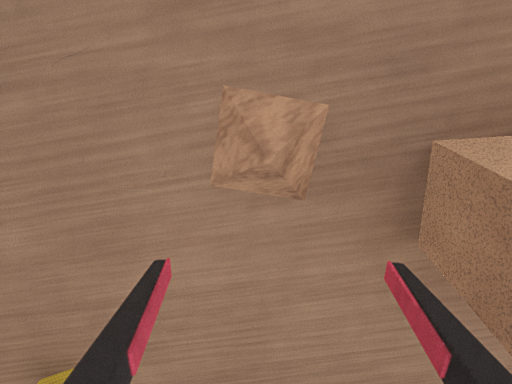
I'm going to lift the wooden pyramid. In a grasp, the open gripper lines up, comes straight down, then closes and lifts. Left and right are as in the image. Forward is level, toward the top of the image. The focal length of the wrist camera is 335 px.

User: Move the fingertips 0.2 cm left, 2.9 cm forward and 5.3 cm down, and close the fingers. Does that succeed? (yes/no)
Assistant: no

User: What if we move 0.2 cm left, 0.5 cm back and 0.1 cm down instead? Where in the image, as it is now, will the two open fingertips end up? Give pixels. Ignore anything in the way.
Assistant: (167, 275) and (377, 277)

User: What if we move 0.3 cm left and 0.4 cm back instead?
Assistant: (162, 276) and (374, 278)

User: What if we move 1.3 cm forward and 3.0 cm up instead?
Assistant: (140, 293) and (433, 297)

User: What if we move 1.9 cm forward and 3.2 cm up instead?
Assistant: (134, 280) and (442, 283)

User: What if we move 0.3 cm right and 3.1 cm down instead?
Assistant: (193, 225) and (367, 227)

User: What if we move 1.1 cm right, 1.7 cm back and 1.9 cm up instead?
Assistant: (196, 344) and (430, 347)

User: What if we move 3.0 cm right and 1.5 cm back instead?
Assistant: (255, 300) and (458, 302)
